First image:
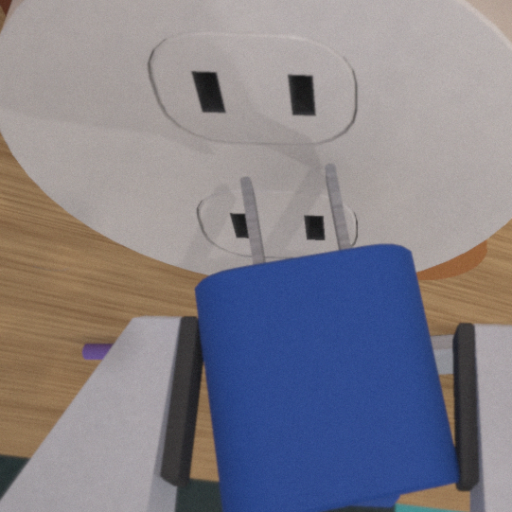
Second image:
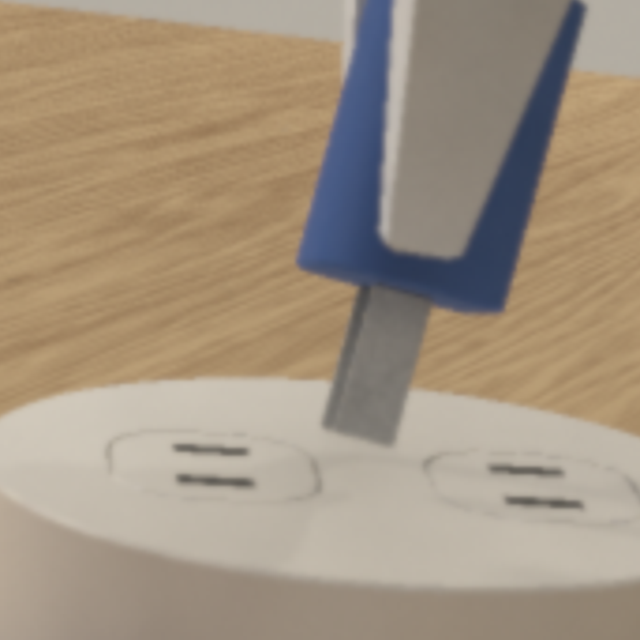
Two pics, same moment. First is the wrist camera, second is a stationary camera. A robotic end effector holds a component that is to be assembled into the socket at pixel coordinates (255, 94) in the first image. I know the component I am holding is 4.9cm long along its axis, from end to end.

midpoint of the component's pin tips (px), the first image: [288, 178]
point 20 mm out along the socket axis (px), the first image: [240, 216]
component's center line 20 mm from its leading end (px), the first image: [310, 302]
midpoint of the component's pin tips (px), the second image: [355, 438]
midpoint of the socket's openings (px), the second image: [213, 465]
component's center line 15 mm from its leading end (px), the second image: [392, 301]
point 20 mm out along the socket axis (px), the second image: [228, 278]
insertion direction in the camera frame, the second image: [-0.06, 0.96, 0.27]
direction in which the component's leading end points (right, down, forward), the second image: [-0.26, 0.96, 0.06]
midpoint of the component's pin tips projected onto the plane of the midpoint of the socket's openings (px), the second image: [352, 465]
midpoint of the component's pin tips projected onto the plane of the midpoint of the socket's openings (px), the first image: [290, 162]
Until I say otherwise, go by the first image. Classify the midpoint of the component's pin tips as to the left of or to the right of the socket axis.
right
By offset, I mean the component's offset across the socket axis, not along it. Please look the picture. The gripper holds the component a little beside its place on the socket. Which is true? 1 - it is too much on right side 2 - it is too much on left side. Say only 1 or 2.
1
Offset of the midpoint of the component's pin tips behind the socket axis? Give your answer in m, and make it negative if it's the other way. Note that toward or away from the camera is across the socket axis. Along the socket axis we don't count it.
+0.0143
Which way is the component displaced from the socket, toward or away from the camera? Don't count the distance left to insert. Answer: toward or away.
away
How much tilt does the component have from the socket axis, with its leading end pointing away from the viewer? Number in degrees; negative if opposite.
-9
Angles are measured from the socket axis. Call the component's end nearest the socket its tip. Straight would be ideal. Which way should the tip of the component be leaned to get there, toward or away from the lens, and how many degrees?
Away from the lens, 9°
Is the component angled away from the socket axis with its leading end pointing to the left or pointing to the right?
left
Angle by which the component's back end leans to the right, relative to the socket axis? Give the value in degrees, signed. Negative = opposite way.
+14
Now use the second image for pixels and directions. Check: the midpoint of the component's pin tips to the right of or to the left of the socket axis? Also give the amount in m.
0.0147 m right
